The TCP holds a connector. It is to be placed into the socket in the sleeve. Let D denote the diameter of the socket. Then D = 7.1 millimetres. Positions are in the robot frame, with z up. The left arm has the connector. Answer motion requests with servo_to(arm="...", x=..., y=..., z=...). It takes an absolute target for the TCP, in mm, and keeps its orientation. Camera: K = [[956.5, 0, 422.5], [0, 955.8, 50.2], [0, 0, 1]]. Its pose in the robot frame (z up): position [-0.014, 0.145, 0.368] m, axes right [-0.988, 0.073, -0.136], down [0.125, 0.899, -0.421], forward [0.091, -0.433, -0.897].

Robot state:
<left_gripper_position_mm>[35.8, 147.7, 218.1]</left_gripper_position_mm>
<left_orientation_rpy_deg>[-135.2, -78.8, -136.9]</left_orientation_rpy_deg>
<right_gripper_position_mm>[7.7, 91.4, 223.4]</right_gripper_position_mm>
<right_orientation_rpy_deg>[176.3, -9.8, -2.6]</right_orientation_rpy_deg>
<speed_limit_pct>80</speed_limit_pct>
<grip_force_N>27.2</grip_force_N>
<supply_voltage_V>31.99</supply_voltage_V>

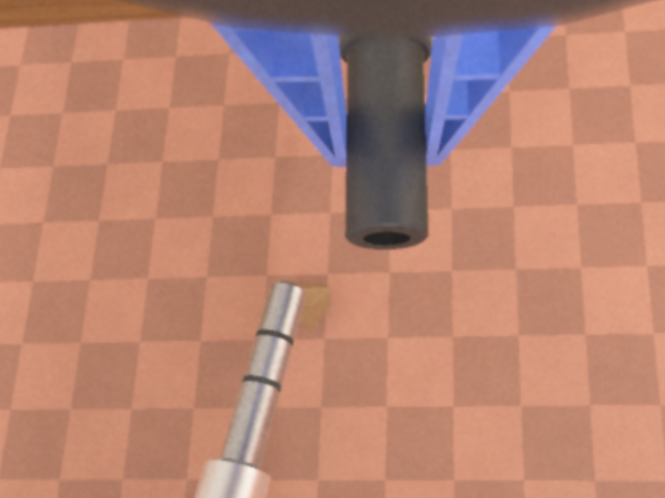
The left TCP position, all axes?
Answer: [35.8, 147.7, 218.1]
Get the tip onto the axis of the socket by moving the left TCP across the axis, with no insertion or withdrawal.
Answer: servo_to(arm="left", x=15.4, y=147.5, z=238.9)
